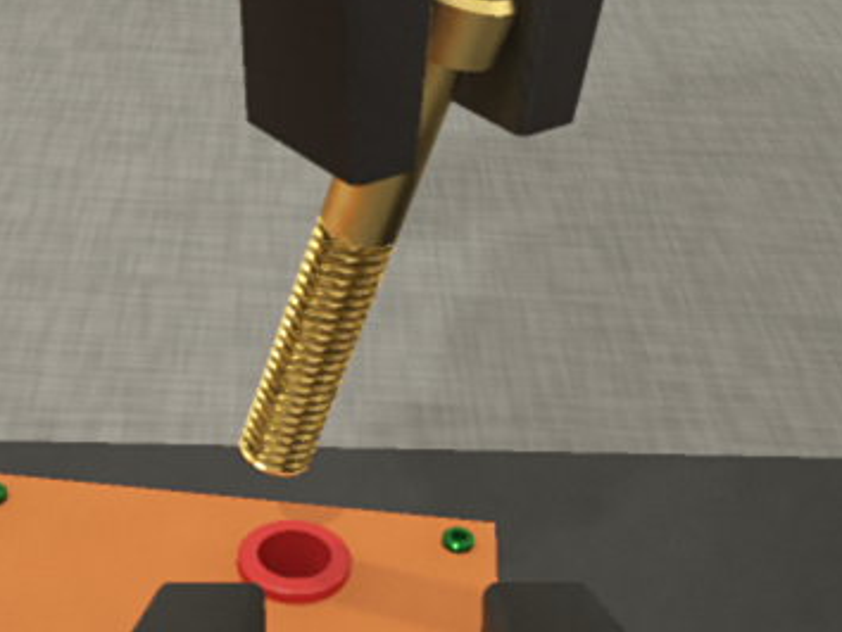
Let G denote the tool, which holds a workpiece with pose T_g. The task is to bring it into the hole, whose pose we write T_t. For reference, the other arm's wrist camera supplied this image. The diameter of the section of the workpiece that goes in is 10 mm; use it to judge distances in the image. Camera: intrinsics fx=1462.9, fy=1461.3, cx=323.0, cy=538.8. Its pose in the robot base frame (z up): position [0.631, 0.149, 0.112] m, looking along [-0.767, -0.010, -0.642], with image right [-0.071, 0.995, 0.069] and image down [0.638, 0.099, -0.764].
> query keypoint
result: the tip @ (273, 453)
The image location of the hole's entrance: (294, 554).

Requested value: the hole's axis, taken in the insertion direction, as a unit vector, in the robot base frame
[0.00, 0.00, -1.00]
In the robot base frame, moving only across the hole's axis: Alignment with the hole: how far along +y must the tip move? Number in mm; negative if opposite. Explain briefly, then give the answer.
Move right ≈ 3.7 mm, along [-0.05, 1.00, 0.00]
Move farther from the camera ≈ -1.8 mm, along [-1.00, -0.05, 0.00]
y: 3.7 × 1.0 + -1.8 × -0.05 = 3.8 mm
Final answer: 3.8
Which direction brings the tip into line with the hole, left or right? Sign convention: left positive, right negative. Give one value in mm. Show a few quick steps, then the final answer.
Tip at (273, 453), hole at (294, 554)
Gap along the axis ≈ 15.7 mm
Pushed straight in, it lands at (268, 543)
Its miss has a component of 26.6 px left
Scale that way ≈ 7.18 px/mm
Offset = 26.6 / 7.18 = 3.7 mm
Final answer: -3.7
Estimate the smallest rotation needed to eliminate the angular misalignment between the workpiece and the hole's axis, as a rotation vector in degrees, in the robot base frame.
[14, 1, 0]
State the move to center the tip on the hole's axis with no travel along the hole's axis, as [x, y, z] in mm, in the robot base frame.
[1.7, 3.8, 0.0]
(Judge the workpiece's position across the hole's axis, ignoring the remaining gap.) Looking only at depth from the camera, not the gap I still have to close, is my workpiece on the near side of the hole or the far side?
It's on the far side.
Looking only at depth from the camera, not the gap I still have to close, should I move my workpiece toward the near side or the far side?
Toward the near side.
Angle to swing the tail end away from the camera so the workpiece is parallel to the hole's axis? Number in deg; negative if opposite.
-1
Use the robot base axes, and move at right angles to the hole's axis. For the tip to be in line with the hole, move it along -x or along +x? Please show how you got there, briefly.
Move right ≈ 3.7 mm, along [-0.05, 1.00, 0.00]
Move farther from the camera ≈ -1.8 mm, along [-1.00, -0.05, 0.00]
x: 3.7 × -0.05 + -1.8 × -1.0 = 1.6 mm
Final answer: +x
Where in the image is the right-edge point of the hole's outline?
(331, 556)
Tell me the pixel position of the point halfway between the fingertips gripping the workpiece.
(412, 119)
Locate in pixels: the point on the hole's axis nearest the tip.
(301, 464)
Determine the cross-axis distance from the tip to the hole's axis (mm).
4.1
